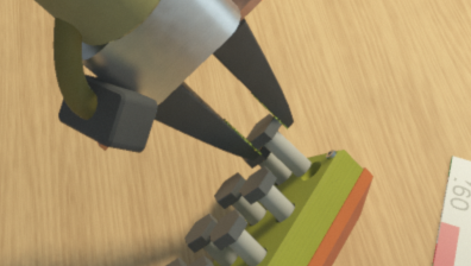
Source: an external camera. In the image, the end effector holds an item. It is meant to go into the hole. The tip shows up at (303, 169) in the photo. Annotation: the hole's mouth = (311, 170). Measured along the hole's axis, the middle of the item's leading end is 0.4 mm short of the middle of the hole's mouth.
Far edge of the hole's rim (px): (308, 167)
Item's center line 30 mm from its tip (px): (268, 135)
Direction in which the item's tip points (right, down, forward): [0.72, 0.69, 0.13]
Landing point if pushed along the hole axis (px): (303, 169)
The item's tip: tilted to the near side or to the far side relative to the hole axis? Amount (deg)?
0°
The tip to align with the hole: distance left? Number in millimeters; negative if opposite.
-3
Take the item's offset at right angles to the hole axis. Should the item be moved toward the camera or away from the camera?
toward the camera
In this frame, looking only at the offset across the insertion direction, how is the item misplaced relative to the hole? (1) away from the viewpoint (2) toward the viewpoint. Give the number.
1
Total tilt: 2°
